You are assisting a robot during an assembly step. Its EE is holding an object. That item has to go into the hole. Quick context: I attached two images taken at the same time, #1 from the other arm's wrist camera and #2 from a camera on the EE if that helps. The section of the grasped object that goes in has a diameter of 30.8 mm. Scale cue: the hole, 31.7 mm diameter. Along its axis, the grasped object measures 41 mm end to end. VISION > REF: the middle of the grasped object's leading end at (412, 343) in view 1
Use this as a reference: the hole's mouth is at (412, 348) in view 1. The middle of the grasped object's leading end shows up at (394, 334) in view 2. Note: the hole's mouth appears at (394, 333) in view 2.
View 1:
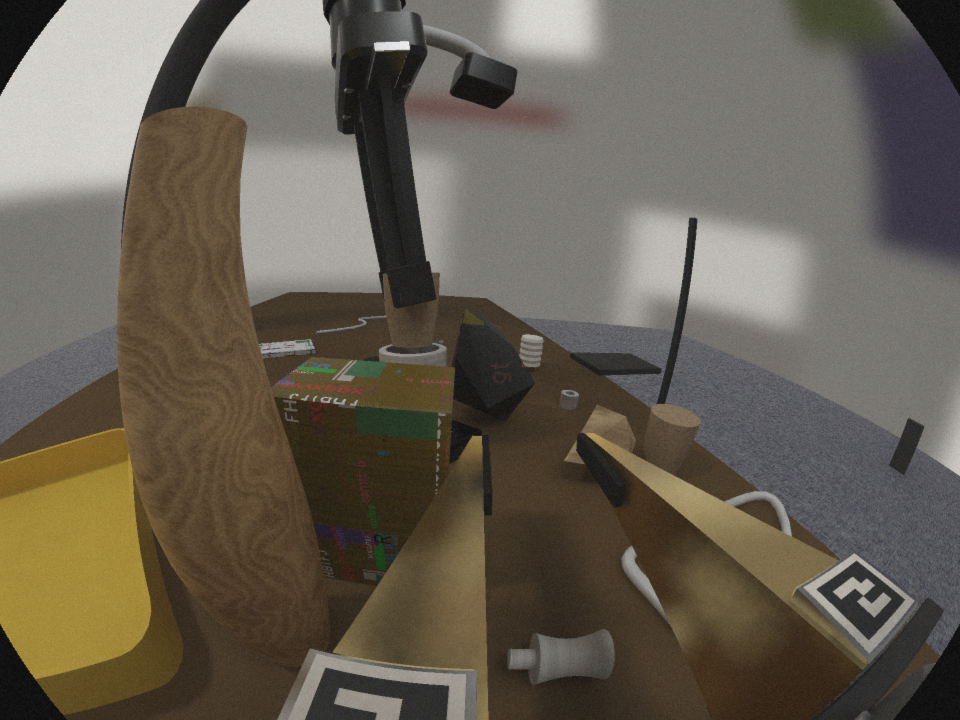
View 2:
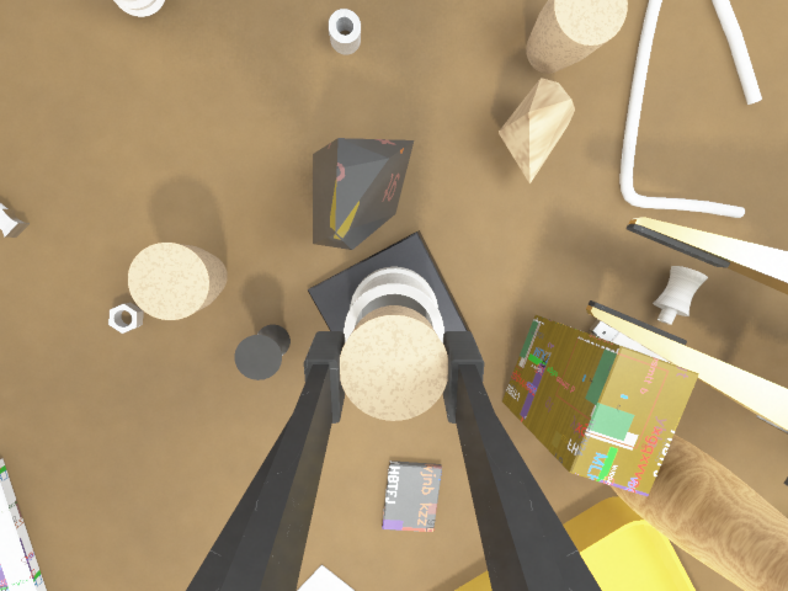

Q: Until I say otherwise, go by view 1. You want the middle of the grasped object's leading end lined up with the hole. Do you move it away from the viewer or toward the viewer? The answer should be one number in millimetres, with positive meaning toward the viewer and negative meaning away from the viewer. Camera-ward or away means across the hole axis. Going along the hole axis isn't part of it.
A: 0.0
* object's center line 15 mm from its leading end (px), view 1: (411, 318)
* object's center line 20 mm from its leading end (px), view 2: (394, 349)
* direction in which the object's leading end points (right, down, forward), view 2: [0.00, -0.16, 0.99]
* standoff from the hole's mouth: 2.6 mm
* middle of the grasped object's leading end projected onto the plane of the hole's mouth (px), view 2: (394, 333)
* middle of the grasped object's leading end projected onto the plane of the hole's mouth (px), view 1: (412, 348)
